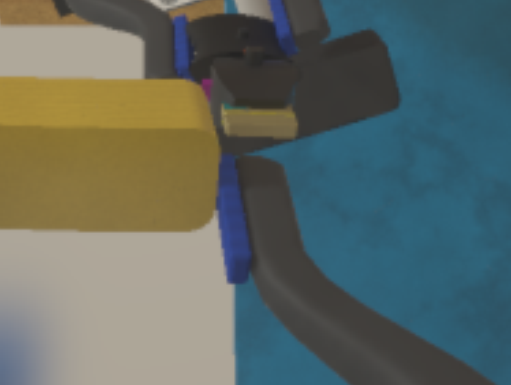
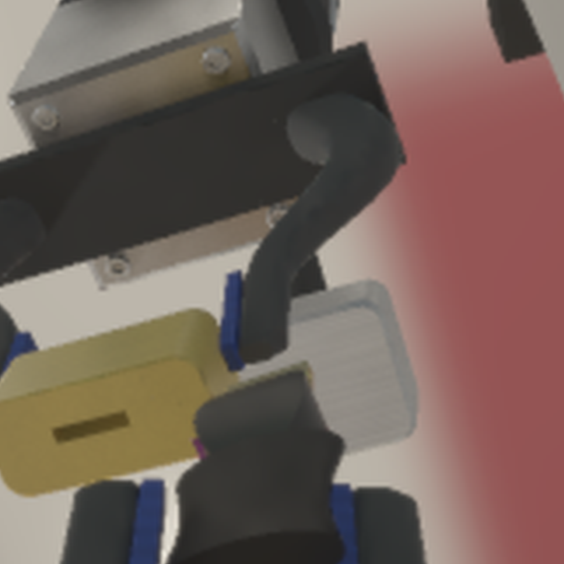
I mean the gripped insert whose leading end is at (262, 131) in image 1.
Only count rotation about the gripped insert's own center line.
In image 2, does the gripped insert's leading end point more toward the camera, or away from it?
Away
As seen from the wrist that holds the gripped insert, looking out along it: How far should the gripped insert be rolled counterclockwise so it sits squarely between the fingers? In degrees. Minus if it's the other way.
-24
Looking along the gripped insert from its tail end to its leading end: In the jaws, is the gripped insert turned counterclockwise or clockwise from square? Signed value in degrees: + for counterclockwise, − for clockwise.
+24
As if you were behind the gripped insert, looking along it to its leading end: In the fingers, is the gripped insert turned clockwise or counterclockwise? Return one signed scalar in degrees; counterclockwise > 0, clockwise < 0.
+24
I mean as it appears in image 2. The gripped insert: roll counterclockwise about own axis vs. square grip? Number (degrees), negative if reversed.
+24
